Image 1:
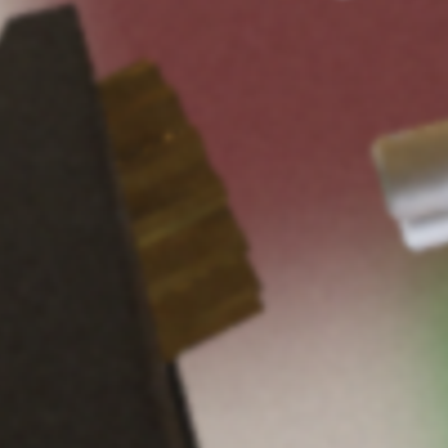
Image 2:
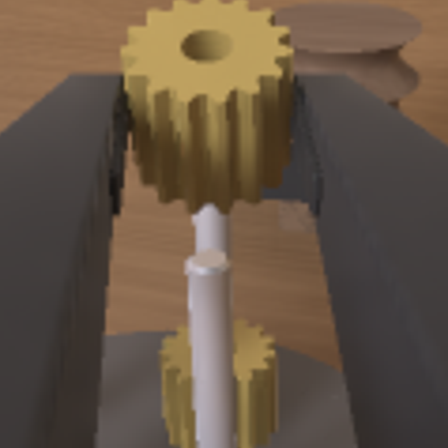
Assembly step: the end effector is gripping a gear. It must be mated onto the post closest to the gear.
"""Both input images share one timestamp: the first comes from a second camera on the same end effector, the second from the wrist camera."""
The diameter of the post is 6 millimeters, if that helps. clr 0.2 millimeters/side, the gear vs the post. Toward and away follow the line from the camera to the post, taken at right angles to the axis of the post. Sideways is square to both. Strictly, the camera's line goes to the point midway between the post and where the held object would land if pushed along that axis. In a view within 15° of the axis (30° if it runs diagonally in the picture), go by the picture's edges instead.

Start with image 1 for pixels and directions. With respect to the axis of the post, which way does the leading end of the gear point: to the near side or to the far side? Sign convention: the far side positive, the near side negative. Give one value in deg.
14
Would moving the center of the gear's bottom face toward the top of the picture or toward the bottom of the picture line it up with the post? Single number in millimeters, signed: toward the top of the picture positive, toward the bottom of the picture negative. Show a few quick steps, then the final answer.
Leading end at [202, 181], post at [380, 181]
Gap along the axis ≈ 13.6 mm
Pushed straight on, it lands at [369, 139]
Its miss has a component of 43.3 px toward the top of the picture
Scale that way ≈ 13.91 px/mm
Offset = 43.3 / 13.91 = 3.1 mm
Answer: -3.1
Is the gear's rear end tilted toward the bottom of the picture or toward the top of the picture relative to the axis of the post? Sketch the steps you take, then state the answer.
Leading end at [202, 181]
10 mm back along its center line: [87, 239]
If it were straight, that would be at [80, 212]
The difference has a component of 27.9 px toward the bottom of the picture
At about 13.69 px/mm, that's 27.9 / 13.69 = 2.0 mm
Its rear end leans asin(2.0 / 10) = 12° that way, so its leading end points toward the top of the picture
Answer: down
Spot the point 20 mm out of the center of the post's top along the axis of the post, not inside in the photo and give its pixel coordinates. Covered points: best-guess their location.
[129, 244]
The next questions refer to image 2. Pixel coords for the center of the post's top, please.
[208, 258]
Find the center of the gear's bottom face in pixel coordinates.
[212, 156]
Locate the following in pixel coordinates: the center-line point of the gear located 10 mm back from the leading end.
[209, 101]
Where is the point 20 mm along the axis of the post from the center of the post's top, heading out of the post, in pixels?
[203, 126]
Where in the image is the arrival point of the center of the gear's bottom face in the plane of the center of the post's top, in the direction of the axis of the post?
[215, 243]
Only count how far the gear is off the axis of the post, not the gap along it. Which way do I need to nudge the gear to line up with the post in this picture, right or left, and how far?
Left, 1.0 mm
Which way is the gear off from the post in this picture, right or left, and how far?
Right, 1.0 mm
